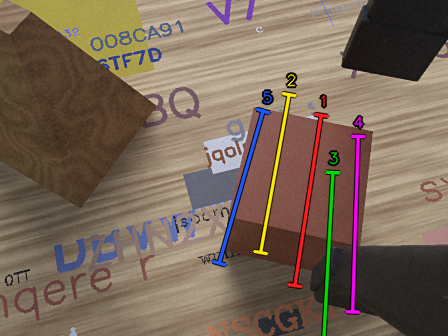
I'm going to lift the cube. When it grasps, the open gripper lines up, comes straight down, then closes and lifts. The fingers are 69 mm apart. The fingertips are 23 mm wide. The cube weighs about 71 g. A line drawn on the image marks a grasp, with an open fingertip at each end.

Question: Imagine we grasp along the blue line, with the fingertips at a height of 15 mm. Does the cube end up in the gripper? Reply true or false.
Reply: true
